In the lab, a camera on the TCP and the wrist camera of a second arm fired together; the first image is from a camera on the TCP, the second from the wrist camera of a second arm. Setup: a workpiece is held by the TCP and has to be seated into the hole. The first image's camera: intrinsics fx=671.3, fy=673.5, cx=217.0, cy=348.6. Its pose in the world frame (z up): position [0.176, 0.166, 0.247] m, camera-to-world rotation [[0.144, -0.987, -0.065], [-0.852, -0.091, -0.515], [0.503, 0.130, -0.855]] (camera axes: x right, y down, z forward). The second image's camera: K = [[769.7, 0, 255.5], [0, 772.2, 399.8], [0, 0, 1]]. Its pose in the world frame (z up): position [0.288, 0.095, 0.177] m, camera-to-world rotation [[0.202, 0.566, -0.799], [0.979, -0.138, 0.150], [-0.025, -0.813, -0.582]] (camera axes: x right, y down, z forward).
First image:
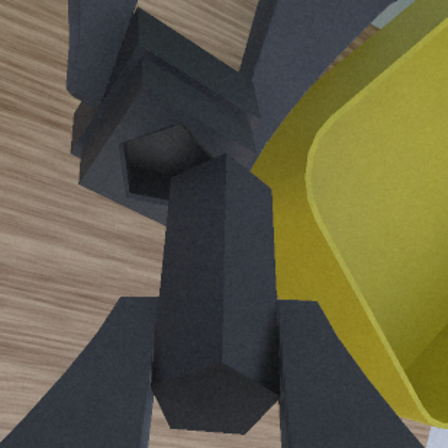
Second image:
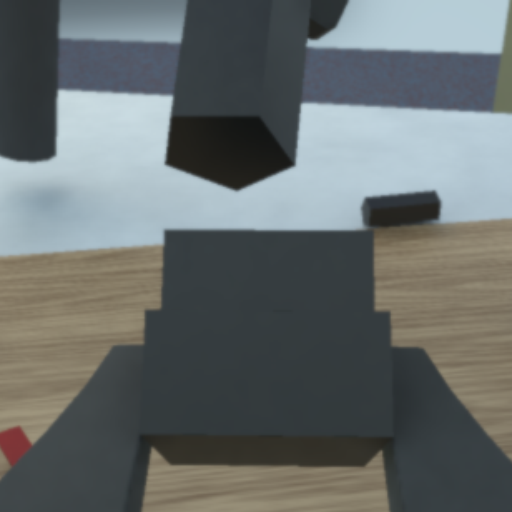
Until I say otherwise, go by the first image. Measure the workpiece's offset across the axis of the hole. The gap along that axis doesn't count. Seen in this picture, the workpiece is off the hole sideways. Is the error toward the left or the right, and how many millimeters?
Toward the right, 8.8 mm
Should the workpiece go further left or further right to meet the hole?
left
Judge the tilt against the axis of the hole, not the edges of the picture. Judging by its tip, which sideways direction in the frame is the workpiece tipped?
Right
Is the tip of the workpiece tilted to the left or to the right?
The tip is tilted to the right.
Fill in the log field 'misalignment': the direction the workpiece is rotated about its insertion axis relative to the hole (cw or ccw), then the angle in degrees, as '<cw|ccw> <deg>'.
ccw 11
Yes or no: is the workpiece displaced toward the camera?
Yes
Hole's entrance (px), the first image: (166, 169)
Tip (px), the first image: (219, 196)
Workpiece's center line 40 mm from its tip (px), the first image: (214, 391)
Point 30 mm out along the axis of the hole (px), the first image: (173, 288)
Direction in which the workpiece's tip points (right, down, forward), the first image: [0.02, -0.78, 0.62]
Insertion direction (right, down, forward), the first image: [-0.08, -0.78, 0.62]
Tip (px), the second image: (225, 152)
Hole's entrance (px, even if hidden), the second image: (268, 267)
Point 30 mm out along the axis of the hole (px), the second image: (271, 60)
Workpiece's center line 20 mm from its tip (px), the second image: (241, 17)
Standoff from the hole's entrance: 12.0 mm
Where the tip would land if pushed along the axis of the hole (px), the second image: (223, 244)
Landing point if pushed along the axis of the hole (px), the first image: (214, 154)
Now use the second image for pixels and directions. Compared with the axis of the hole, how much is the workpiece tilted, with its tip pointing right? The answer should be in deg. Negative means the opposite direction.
-5
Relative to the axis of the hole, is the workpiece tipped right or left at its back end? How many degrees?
Right, 5°
